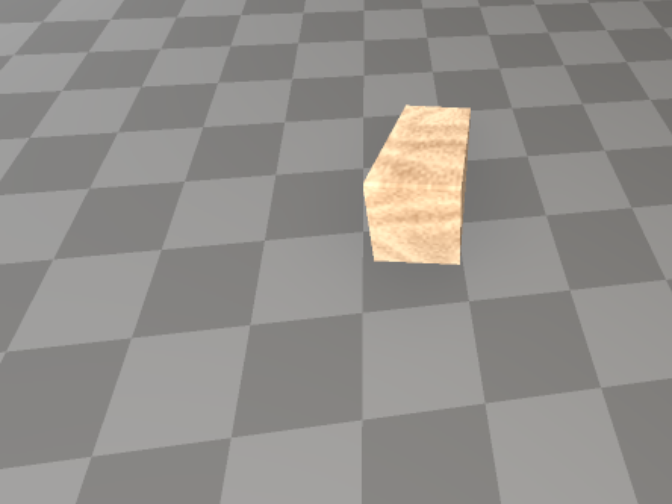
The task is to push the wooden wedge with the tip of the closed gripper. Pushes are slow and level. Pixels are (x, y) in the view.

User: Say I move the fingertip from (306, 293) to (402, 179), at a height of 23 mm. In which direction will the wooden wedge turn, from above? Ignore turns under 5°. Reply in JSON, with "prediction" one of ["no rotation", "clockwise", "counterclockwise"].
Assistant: {"prediction": "no rotation"}
